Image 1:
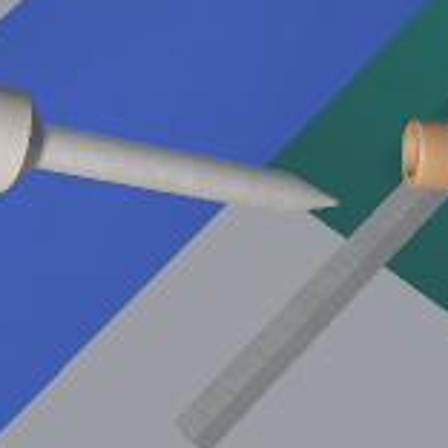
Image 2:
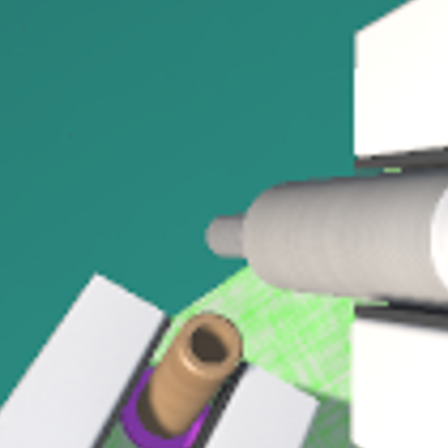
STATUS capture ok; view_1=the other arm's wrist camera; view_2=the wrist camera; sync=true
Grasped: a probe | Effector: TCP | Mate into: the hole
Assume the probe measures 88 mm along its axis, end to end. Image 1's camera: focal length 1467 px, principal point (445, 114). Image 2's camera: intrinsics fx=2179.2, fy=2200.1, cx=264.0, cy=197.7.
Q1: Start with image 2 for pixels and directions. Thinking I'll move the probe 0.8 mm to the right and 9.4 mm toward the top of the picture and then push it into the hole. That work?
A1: Not yet. That move goes the wrong way. Swing the probe's rear end 20 deg toward the top of the picture, pivoting on its tip. Shift the probe 0.8 mm to the right and 9.4 mm toward the bottom of the picture. Then guide it straight in.
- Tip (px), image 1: (336, 202)
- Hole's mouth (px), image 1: (410, 153)
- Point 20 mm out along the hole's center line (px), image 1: (199, 149)
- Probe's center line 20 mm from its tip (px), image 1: (153, 167)
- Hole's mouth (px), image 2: (211, 343)
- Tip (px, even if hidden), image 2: (214, 235)
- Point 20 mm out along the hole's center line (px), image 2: (256, 277)
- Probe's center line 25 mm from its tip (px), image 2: (271, 236)
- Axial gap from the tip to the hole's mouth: 5.2 mm
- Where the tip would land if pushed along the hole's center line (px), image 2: (203, 253)
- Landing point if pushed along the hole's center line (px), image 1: (386, 203)
